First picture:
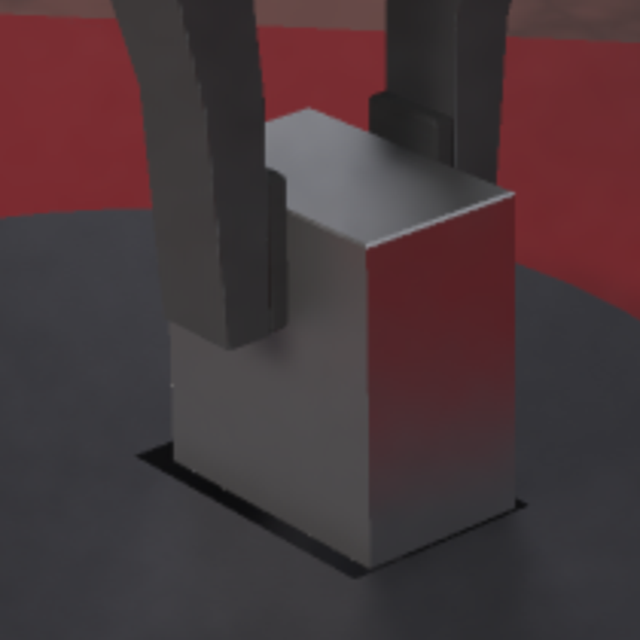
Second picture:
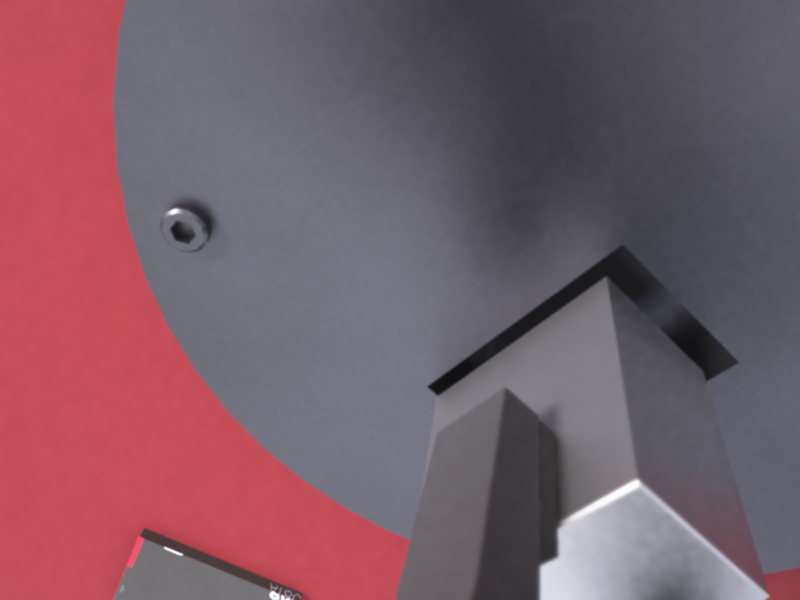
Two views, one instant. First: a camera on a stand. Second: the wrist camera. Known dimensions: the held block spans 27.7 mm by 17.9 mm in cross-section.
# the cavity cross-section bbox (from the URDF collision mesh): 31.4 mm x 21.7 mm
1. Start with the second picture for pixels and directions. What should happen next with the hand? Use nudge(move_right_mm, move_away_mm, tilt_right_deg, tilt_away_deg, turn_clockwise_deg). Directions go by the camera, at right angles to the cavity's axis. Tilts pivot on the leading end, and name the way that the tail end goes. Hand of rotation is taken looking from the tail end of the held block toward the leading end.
nudge(1.5, -1.1, 0, 0, 0)
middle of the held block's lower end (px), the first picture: (341, 485)
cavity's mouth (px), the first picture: (327, 480)
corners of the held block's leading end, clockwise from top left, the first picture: (173, 462), (314, 407), (515, 510), (370, 571)
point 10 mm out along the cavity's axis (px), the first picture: (326, 384)
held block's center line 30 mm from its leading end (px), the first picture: (336, 192)
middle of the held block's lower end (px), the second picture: (564, 383)
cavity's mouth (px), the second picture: (575, 375)
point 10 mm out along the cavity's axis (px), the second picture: (579, 429)
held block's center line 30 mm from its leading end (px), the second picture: (574, 586)
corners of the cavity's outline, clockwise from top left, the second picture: (426, 386), (622, 244), (739, 362), (538, 479)
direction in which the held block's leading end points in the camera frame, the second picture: [0.14, -0.54, 0.83]
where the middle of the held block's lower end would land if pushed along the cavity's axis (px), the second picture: (563, 382)
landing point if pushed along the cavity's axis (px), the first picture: (341, 487)
